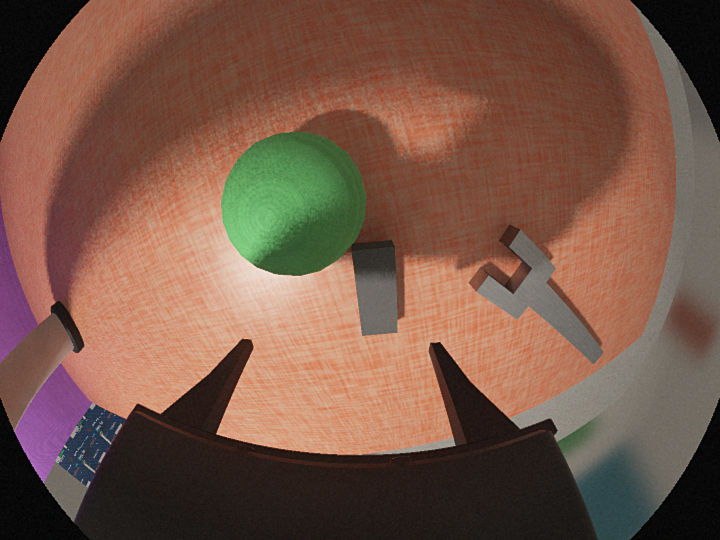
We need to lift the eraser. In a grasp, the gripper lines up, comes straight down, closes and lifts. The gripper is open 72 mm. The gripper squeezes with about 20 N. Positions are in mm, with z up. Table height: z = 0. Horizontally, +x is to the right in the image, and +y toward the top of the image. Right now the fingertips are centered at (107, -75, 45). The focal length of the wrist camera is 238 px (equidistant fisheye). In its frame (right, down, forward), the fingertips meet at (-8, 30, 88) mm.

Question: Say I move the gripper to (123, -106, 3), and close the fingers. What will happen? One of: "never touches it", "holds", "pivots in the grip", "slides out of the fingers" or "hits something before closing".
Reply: never touches it

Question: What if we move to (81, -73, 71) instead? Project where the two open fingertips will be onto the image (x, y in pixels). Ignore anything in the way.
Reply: (173, 371) and (366, 398)

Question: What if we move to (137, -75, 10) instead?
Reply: (332, 301) and (465, 299)
